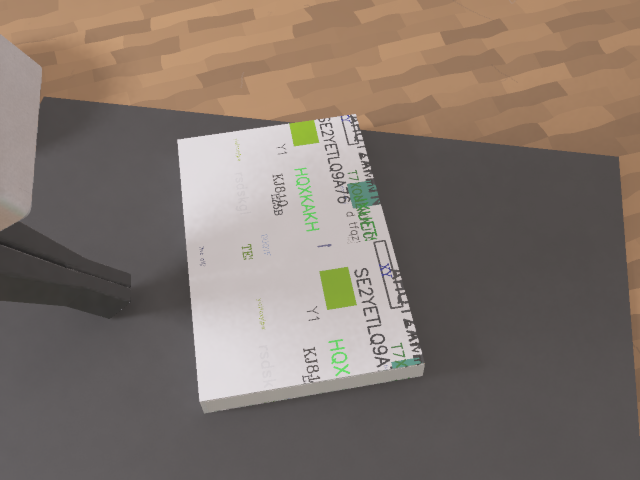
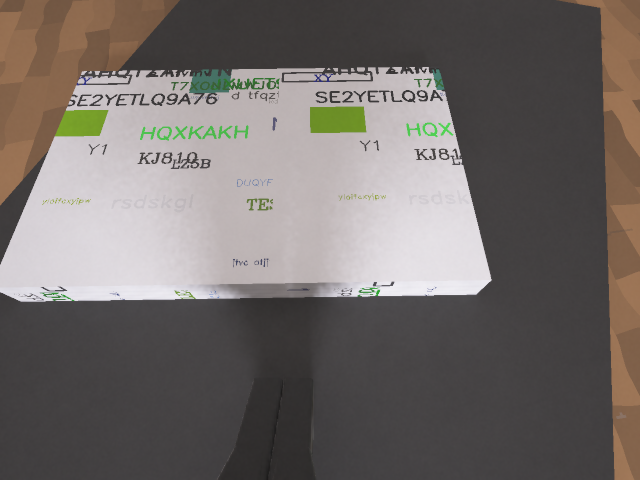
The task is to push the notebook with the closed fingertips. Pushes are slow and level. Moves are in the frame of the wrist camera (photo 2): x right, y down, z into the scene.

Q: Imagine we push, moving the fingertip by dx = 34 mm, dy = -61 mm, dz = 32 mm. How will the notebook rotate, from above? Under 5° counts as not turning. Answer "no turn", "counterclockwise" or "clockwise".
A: counterclockwise

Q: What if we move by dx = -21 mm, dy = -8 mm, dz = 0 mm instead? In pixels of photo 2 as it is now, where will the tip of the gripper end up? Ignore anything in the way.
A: (206, 376)
